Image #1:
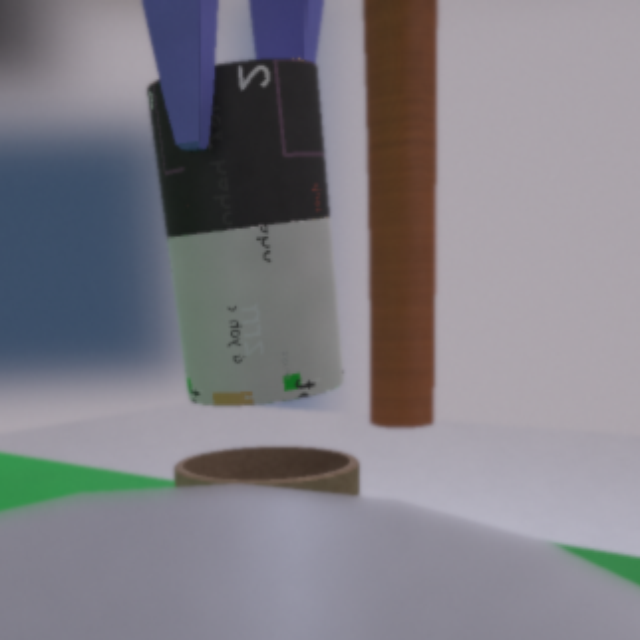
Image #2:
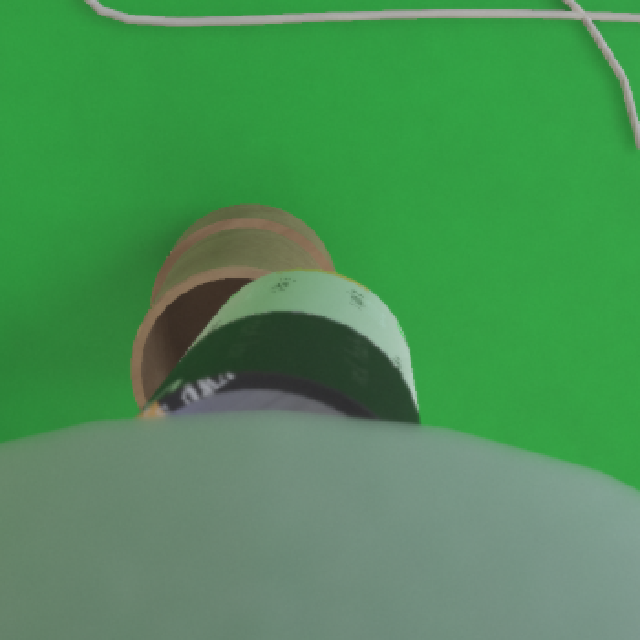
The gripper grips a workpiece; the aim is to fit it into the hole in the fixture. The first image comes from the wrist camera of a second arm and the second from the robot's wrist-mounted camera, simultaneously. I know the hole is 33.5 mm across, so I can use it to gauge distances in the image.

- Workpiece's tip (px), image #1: (266, 389)
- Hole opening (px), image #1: (266, 462)
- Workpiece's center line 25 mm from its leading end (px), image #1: (252, 269)
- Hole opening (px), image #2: (238, 373)
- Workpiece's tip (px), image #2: (305, 372)
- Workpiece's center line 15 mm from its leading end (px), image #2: (297, 400)
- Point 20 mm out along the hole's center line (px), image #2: (232, 414)
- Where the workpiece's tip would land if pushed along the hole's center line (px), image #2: (303, 348)
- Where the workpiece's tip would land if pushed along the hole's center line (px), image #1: (267, 451)

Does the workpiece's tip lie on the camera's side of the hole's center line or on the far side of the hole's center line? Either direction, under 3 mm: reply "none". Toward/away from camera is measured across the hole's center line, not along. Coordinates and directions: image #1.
Far side

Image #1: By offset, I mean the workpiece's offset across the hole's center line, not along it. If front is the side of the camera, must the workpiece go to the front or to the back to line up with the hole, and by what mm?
To the front, 11.9 mm.

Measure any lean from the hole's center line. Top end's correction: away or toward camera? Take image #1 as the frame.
away
